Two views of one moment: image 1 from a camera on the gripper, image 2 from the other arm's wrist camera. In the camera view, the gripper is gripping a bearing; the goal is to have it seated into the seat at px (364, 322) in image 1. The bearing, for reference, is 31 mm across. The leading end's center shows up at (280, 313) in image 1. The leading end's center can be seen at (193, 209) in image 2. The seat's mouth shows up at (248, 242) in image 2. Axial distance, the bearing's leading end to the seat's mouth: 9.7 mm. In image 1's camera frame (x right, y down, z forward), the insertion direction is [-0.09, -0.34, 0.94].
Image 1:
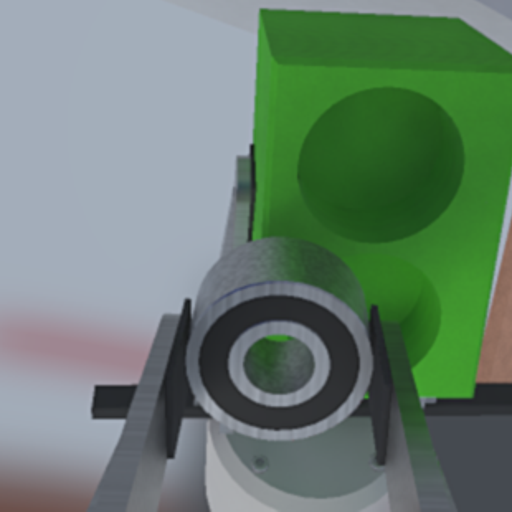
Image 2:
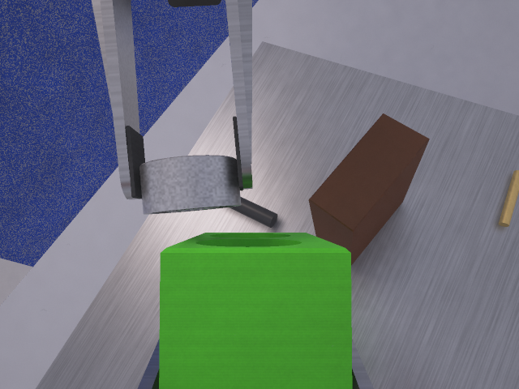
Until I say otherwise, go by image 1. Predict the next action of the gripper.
Tilt the bearing's tail end 5° right, pivoting on its leading end. Move the bearing 15.1 mm right and 13.0 mm to the far side. Then push it straight in.

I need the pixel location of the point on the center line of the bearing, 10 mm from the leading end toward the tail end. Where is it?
(279, 346)

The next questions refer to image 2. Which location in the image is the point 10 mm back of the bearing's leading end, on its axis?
(190, 178)

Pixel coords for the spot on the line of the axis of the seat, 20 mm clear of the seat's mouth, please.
(248, 175)

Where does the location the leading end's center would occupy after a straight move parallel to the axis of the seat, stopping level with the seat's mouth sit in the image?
(193, 240)

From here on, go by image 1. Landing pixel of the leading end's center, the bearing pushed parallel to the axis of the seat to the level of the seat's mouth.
(276, 284)

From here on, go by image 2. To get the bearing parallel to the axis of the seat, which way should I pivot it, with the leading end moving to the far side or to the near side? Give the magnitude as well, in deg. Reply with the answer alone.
1° to the far side
